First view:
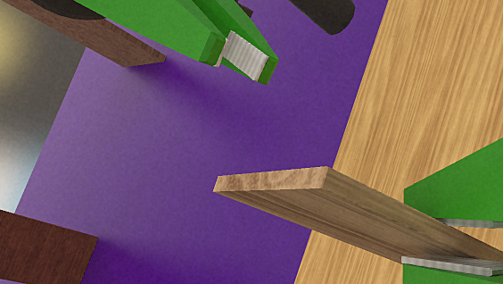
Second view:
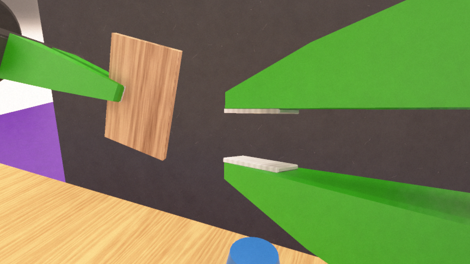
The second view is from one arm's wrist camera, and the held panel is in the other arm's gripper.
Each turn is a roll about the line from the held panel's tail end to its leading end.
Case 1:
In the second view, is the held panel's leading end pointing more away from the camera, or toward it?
Toward
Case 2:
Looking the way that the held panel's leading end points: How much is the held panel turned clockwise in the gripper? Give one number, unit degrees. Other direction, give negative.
19
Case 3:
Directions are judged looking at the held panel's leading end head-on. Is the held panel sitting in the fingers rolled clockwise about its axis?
No
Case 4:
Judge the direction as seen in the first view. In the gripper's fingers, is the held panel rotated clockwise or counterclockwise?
Clockwise
